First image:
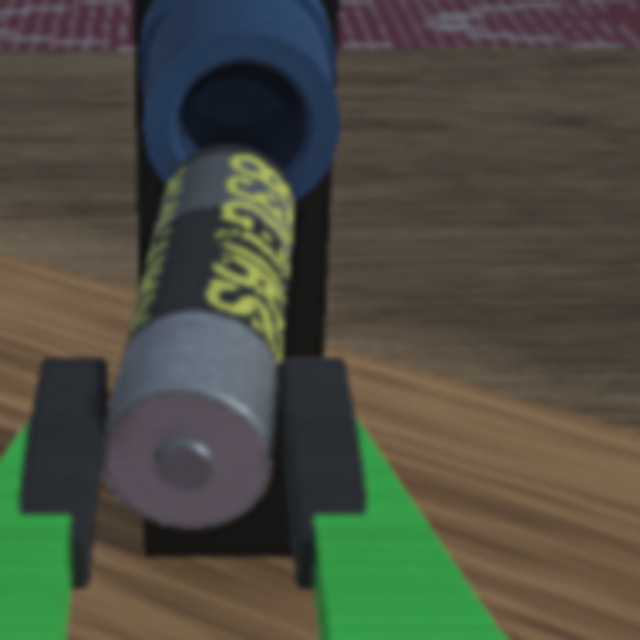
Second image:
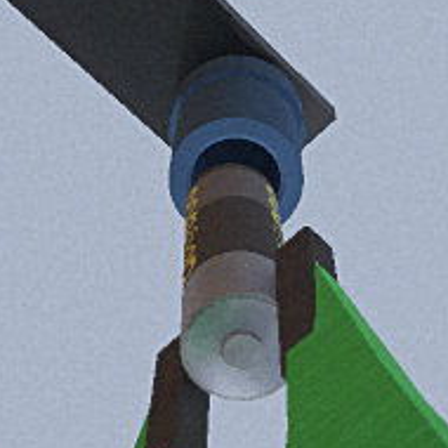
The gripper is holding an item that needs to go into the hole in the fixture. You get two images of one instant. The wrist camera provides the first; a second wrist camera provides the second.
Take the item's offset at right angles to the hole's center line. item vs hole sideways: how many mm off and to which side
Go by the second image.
1.0 mm, left

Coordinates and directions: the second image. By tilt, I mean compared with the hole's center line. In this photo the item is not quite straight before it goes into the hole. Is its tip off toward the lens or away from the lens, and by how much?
Away from the lens, 6°

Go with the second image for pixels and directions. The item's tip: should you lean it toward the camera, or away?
toward

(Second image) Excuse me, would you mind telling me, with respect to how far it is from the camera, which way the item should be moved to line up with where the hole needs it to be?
Farther from the camera

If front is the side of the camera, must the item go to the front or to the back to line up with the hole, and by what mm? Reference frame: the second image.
To the back, 4.5 mm.

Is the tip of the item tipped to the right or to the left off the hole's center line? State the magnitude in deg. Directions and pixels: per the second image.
left, 2 deg

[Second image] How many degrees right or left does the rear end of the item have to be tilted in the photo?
2° left.

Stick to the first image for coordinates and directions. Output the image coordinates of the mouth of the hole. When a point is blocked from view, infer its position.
x=242, y=127

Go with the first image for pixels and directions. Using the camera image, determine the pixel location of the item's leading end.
x=229, y=202

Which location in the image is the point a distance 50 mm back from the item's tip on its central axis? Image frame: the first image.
x=200, y=370

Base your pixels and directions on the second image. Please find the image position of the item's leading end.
x=231, y=206

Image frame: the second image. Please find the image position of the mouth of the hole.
x=235, y=181

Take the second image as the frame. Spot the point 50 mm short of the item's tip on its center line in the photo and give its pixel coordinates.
x=238, y=297

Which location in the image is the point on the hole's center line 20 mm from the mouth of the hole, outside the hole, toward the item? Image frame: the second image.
x=235, y=216

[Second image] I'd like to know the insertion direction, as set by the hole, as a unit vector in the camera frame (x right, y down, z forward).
[0.00, -0.44, 0.90]

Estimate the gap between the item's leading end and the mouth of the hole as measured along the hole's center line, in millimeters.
24.0 mm

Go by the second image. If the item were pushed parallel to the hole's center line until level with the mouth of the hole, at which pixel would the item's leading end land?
x=232, y=165

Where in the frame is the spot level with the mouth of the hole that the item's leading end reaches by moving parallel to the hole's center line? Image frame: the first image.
x=226, y=147

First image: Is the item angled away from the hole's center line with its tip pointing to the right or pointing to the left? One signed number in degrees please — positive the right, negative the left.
6

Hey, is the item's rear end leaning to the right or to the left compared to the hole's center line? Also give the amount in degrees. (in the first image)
left, 6 deg
